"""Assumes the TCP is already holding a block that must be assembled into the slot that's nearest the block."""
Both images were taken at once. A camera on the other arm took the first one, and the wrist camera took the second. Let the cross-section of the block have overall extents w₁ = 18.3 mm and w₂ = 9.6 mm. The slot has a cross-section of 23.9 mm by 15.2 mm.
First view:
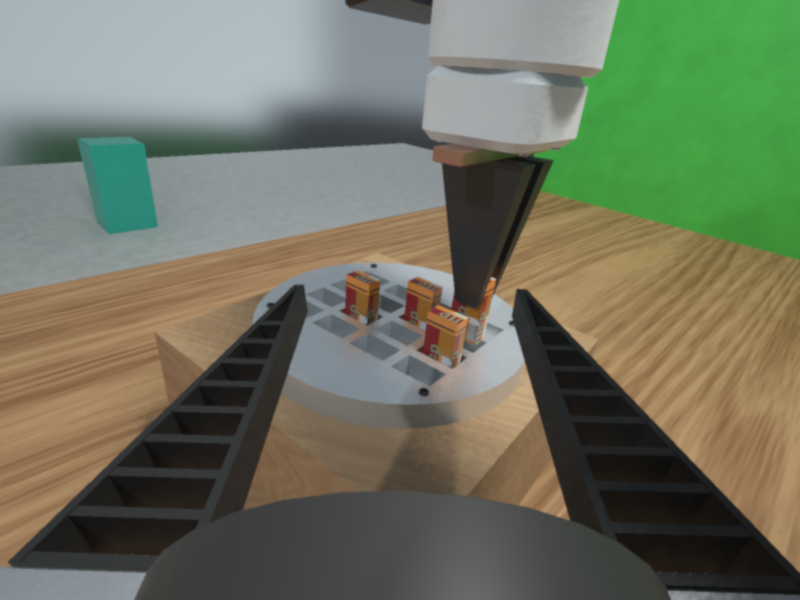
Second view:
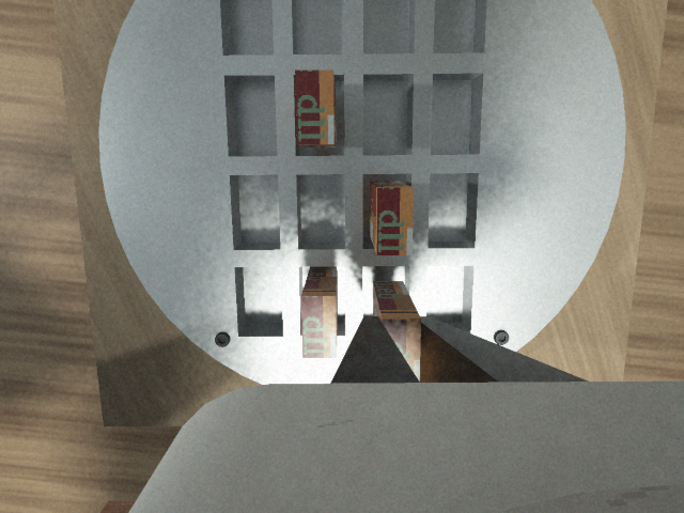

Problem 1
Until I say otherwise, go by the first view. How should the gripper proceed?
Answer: It's lined up and straight, so push it straight in.
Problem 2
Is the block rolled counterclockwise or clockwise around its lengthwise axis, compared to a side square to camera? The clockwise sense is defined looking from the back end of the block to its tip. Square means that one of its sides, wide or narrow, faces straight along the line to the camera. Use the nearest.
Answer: Clockwise
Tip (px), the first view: (465, 335)
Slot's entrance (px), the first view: (462, 339)
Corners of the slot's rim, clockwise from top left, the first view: (437, 336), (451, 326), (487, 342), (473, 353)
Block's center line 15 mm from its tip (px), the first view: (469, 312)
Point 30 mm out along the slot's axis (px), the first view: (470, 292)
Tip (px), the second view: (387, 308)
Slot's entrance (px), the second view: (386, 301)
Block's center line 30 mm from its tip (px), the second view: (397, 343)
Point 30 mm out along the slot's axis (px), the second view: (395, 334)
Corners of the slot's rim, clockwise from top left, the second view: (363, 266), (409, 266), (408, 335), (362, 335)
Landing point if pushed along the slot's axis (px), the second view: (386, 305)
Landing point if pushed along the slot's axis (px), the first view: (464, 340)
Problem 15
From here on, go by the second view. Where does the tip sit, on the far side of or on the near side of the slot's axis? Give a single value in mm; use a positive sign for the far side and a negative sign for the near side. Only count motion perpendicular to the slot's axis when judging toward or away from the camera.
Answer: +1
